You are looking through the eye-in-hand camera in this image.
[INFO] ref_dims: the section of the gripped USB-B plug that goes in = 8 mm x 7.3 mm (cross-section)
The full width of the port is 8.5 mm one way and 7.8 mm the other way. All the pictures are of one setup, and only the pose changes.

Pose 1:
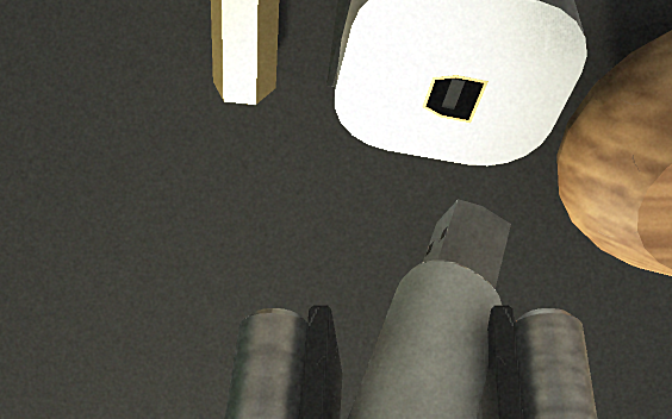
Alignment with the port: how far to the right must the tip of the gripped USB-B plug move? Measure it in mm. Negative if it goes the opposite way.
-1.3
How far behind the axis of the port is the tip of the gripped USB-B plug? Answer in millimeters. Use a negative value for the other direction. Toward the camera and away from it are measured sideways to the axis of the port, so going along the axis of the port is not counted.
-4.2
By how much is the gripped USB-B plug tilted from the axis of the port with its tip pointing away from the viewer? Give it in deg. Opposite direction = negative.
7
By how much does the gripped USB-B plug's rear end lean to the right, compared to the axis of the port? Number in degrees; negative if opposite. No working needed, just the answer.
-16
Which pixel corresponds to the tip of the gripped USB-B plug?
x=471, y=224
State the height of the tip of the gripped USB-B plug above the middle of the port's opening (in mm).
29.4 mm

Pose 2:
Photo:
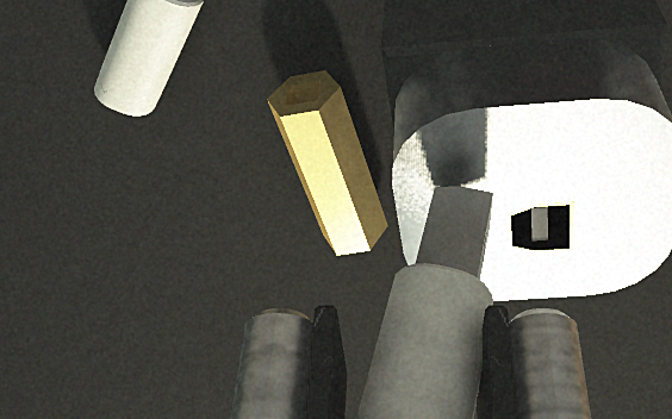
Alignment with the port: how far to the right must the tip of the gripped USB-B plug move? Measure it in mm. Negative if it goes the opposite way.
9.6
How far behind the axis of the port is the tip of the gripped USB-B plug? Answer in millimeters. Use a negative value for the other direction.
-9.2
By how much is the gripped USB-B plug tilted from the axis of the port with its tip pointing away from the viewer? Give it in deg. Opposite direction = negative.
-10
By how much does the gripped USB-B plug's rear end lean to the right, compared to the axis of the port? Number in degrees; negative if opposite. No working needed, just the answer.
-15
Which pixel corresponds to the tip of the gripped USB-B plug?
x=463, y=203
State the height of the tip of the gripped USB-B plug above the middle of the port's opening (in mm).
2.9 mm

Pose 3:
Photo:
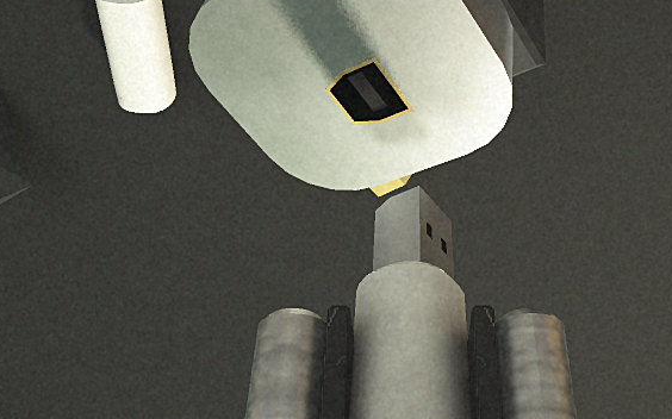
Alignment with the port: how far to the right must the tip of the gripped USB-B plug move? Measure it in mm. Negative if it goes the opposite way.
-8.7
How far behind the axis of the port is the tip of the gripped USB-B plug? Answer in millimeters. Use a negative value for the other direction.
9.9
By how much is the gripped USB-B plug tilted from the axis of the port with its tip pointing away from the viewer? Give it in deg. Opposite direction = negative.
-2
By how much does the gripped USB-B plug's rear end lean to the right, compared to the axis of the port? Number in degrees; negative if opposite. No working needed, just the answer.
7
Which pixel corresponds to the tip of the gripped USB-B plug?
x=411, y=211
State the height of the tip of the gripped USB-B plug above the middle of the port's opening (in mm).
9.2 mm

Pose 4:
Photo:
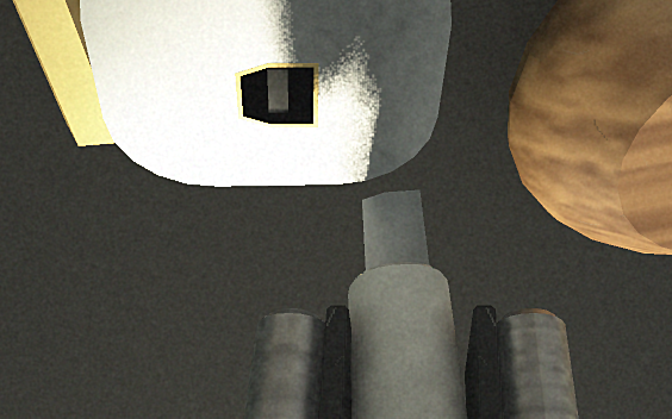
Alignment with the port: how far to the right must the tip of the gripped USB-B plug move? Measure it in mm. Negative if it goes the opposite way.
-12.9
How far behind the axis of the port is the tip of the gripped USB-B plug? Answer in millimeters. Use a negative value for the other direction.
20.3
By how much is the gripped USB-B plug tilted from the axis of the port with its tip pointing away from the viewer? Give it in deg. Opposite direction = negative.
-1
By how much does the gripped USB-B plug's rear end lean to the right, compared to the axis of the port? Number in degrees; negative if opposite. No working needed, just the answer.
0
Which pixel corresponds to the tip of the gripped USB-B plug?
x=391, y=210
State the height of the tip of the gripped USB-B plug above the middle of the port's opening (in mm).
0.2 mm

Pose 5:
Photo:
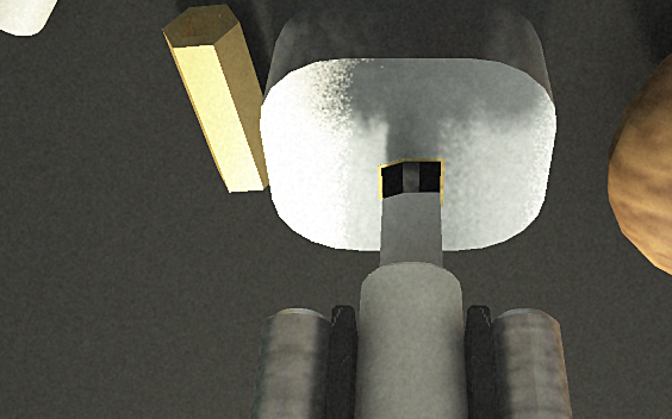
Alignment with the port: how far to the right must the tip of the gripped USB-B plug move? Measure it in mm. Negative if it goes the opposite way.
0.0
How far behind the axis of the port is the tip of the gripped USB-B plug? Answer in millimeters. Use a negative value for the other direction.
0.0
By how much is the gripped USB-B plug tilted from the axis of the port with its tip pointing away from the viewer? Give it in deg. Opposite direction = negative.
0
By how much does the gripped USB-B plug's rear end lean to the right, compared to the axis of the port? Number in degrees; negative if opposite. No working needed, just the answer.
0
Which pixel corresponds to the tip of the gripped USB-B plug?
x=411, y=211
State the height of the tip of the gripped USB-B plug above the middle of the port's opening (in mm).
4.9 mm
